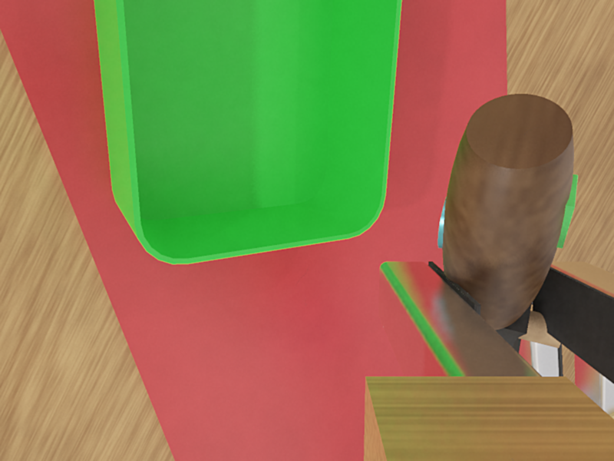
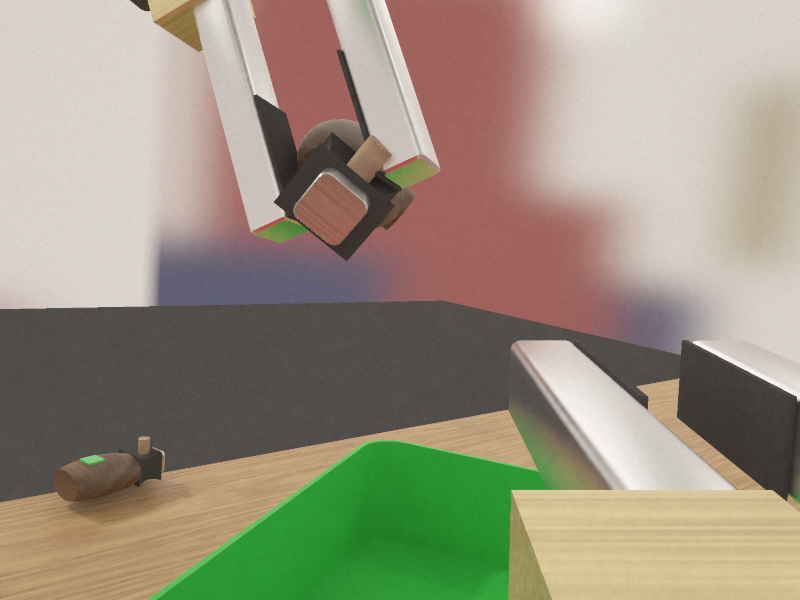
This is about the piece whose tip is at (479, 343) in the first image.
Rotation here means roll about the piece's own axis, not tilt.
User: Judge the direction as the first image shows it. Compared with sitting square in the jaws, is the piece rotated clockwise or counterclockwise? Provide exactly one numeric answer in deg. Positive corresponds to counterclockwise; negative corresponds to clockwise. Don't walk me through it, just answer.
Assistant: -24
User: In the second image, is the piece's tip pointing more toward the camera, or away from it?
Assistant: Toward
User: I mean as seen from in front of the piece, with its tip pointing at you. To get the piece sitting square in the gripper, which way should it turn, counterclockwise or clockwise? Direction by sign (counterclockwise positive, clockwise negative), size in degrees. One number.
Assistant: -24
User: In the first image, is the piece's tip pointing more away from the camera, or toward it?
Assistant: Away
